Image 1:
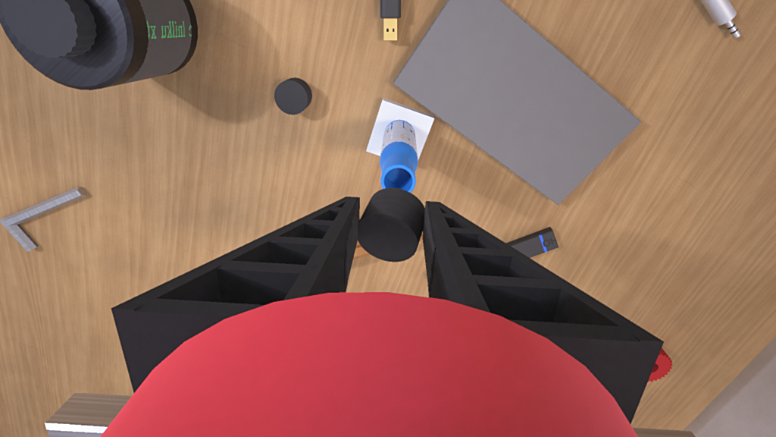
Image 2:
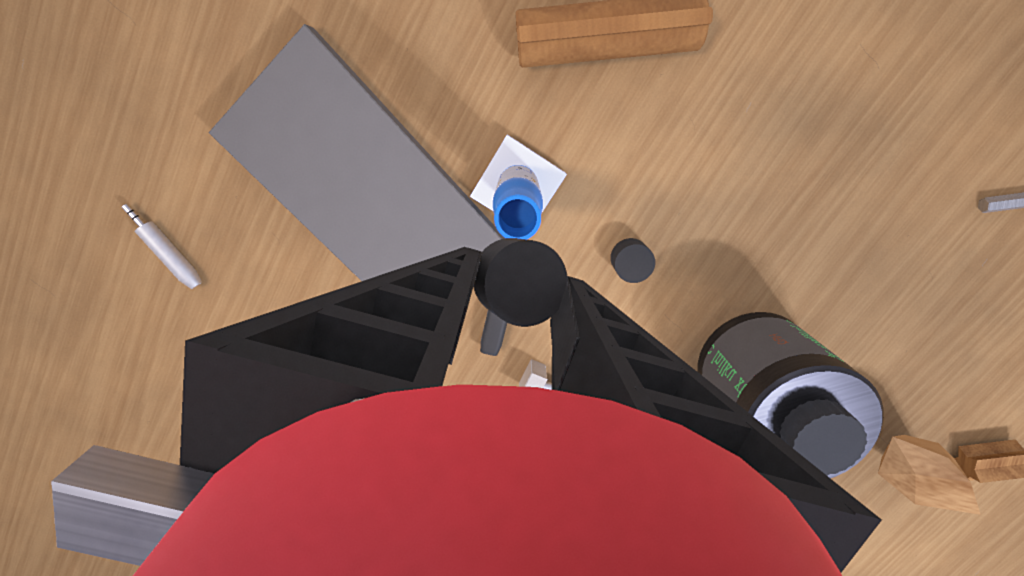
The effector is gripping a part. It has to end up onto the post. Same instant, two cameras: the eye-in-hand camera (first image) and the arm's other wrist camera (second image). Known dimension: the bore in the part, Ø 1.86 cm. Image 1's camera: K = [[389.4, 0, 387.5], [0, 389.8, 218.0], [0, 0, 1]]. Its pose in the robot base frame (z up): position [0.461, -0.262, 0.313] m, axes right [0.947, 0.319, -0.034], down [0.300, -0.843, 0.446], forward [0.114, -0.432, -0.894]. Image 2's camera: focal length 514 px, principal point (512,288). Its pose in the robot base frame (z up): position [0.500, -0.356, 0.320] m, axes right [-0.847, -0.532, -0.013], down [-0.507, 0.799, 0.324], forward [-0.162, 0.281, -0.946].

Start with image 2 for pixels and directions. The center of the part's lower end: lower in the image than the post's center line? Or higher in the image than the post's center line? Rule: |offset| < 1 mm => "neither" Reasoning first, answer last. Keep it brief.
Leading end at (510,277), post at (517,218)
Gap along the axis ≈ 47.4 mm
Pushed straight on, it lands at (512,236)
Its miss has a component of 18.4 px toward the bottom of the picture
Scale that way ≈ 2.78 px/mm
Offset = 18.4 / 2.78 = 6.6 mm
Answer: Lower
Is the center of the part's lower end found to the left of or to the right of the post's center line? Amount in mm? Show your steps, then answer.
Leading end at (510,277), post at (517,218)
Gap along the axis ≈ 47.4 mm
Pushed straight on, it lands at (512,236)
Its miss has a component of 5.0 px to the left
Scale that way ≈ 2.82 px/mm
Offset = 5.0 / 2.82 = 1.8 mm
Answer: 1.8 mm left
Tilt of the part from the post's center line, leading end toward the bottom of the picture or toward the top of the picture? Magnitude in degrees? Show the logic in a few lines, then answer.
Leading end at (510,277)
10 mm back along its center line: (521,281)
If it were straight, that would be at (509,289)
The difference has a component of 7.0 px toward the top of the picture
At about 3.78 px/mm, that's 7.0 / 3.78 = 1.9 mm
Its back end leans asin(1.9 / 10) = 11° that way, so its leading end points toward the bottom of the picture
Answer: 11° down
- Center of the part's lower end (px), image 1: (397,211)
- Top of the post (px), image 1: (398,181)
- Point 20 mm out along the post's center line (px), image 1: (397,198)
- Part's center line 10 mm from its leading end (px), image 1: (389,230)
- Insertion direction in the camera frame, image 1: [0.03, -0.45, 0.89]
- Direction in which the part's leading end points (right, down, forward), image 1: [0.28, -0.64, 0.72]
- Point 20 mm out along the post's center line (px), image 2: (517,230)
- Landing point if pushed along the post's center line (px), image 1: (398,167)
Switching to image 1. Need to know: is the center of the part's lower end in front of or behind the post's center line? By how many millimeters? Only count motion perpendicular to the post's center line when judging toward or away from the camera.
6.9 mm in front
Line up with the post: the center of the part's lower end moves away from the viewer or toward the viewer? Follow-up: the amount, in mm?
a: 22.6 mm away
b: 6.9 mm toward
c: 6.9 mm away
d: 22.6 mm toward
c
